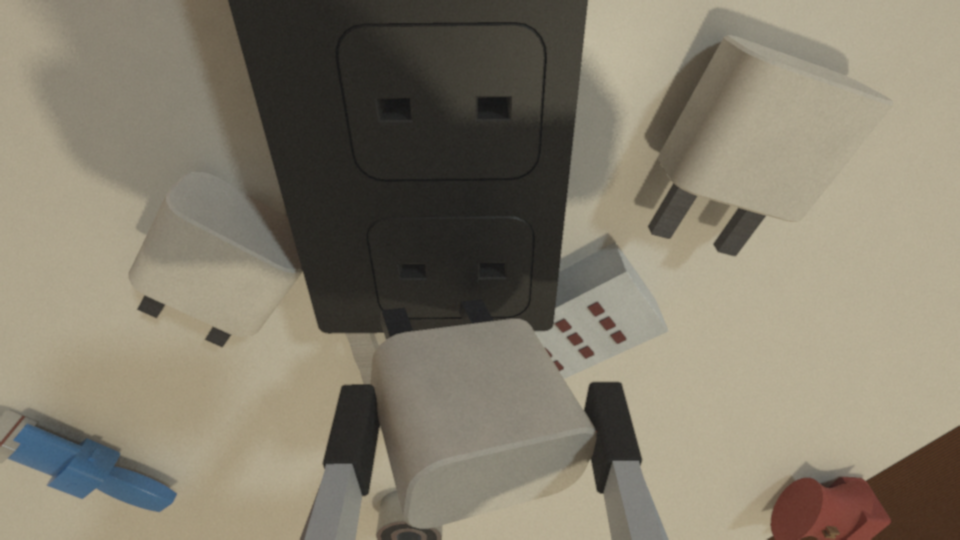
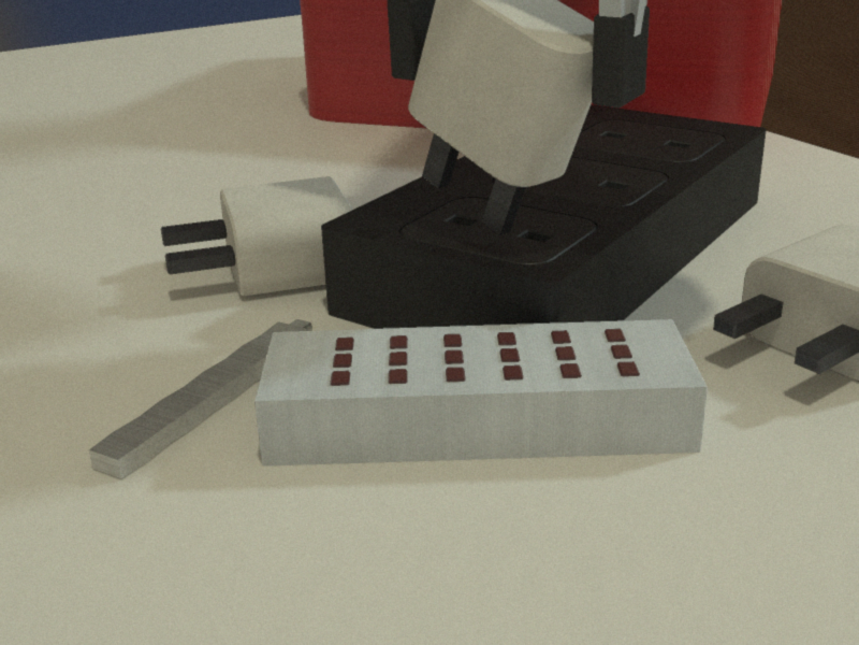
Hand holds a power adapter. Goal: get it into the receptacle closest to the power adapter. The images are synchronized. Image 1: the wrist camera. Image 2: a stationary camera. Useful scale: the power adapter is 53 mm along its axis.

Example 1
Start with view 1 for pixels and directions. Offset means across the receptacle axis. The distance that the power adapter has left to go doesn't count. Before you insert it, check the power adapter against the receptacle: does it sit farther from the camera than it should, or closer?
Farther

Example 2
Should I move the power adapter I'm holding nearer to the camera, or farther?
I should move it nearer.

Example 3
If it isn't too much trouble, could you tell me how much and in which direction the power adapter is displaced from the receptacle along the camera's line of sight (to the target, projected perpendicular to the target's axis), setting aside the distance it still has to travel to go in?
7.6 mm away from the camera

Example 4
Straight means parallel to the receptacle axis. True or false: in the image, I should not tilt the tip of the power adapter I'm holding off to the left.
True

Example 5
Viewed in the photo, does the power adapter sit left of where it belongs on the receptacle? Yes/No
Yes

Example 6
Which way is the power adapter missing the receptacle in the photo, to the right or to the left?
It's missing it to the left.

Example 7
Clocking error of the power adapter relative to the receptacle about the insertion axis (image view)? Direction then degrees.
CW 10.2 deg

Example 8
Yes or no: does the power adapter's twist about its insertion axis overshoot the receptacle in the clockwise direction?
Yes

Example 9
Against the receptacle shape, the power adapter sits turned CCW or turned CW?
CW

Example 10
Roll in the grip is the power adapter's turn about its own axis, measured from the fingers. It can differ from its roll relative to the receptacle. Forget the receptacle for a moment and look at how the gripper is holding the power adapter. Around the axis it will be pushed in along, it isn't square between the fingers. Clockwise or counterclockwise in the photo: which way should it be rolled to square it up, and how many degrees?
counterclockwise, 10.4 degrees

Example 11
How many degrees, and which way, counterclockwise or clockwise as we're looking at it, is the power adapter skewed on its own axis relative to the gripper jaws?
10.4 degrees clockwise

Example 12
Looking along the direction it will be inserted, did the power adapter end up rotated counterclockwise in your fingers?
No
